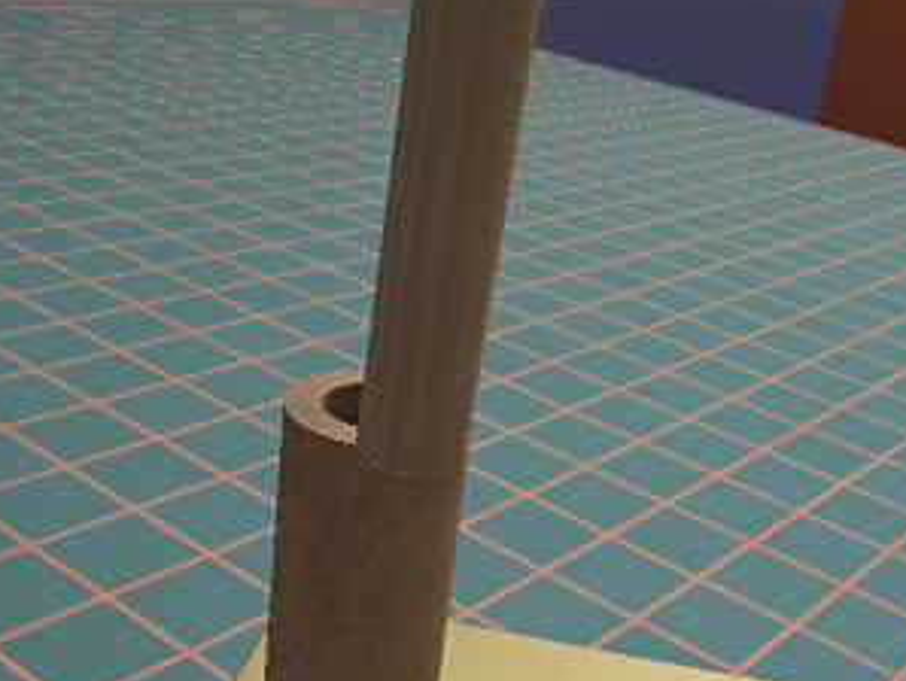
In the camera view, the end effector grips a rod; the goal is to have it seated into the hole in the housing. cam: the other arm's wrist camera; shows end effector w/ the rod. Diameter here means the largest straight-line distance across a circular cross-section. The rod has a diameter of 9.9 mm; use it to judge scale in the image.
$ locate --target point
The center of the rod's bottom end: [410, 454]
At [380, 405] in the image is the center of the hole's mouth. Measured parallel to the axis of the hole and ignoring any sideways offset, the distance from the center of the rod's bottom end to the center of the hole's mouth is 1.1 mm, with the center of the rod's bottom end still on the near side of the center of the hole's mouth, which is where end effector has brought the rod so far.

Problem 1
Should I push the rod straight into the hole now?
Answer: Not yet. Move the rod 3 mm left and 12 mm away from the camera. Then guide it straight in.

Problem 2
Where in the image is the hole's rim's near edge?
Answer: [376, 430]

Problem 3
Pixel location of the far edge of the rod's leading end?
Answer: [412, 432]

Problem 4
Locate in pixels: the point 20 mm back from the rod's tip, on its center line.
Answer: [441, 242]

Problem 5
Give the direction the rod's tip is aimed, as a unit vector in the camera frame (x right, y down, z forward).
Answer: [-0.18, 0.91, 0.38]

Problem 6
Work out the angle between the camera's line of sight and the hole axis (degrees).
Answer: 66

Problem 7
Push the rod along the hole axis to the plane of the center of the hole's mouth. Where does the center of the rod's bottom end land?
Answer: [409, 465]

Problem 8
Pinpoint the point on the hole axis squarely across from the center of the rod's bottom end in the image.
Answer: [381, 395]
